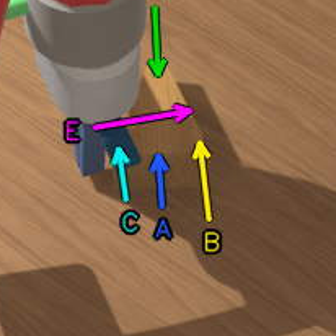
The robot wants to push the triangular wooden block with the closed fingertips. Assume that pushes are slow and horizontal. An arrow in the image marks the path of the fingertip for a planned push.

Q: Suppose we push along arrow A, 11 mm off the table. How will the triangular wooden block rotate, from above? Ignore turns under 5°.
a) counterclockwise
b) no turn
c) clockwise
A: b

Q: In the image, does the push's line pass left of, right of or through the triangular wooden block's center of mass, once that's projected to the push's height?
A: Through it

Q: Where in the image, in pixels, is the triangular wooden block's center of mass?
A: (158, 133)

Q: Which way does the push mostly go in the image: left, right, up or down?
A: up

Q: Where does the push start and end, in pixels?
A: From (162, 206) to (158, 156)
